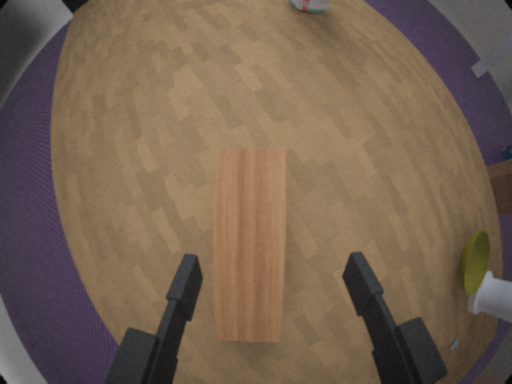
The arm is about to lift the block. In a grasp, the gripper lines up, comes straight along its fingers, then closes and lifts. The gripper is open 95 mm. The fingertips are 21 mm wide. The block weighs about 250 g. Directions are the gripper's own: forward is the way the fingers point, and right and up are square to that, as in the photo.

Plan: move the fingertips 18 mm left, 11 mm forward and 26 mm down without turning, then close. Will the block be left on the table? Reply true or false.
true
